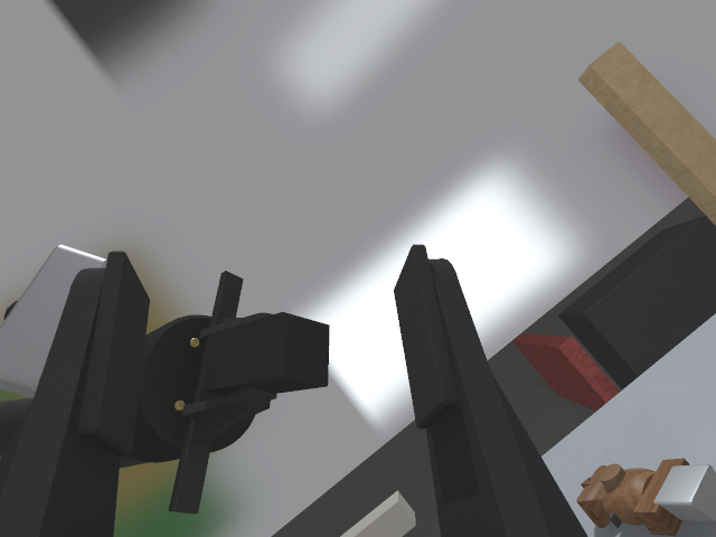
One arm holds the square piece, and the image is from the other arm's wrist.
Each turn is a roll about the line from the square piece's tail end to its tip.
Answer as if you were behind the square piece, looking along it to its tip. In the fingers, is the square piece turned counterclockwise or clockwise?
Clockwise

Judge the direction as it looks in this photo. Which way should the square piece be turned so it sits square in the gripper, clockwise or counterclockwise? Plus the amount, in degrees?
Clockwise, 9 degrees

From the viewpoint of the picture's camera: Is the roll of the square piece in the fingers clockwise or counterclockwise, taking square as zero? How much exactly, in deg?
Counterclockwise, 9 degrees

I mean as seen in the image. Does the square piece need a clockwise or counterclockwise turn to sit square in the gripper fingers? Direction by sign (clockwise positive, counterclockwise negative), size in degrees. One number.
9
